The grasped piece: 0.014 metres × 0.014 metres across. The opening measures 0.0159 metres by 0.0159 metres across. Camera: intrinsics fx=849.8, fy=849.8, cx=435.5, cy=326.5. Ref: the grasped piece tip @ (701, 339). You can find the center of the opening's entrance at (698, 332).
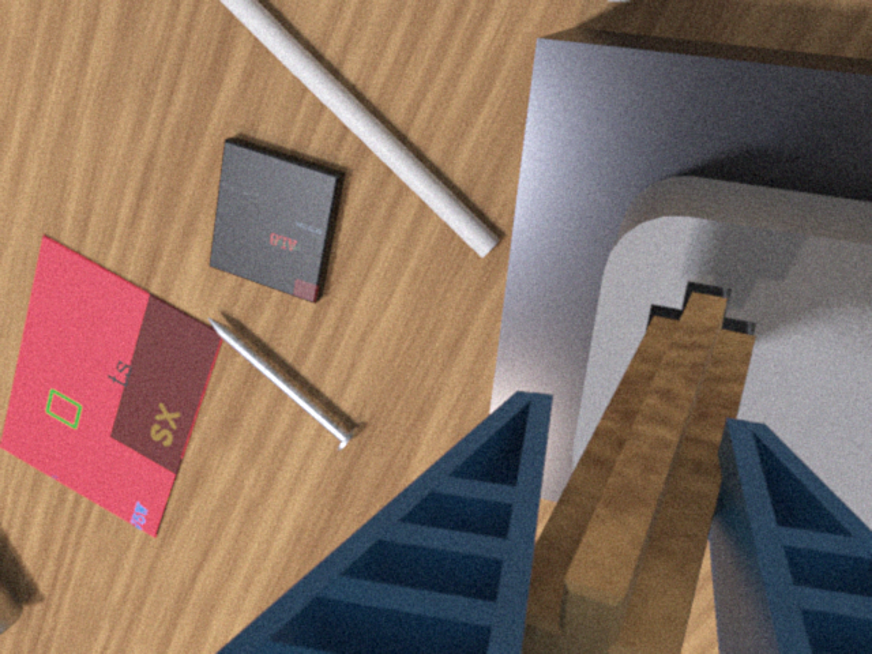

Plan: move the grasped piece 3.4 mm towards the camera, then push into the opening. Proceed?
No. That move goes the wrong way. Swing the grasped piece's rear end 7 degrees right and 2 degrees towards the camera, pivoting on its leading end. Move the grasped piece 3.4 mm away from the camera. Then push it straight in.
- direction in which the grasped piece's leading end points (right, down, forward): [0.41, -0.38, 0.83]
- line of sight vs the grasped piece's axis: 25 degrees
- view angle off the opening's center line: 21 degrees
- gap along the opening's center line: 11.3 mm
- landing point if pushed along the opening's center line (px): (702, 312)
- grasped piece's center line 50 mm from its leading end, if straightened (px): (695, 543)
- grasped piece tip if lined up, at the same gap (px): (697, 360)
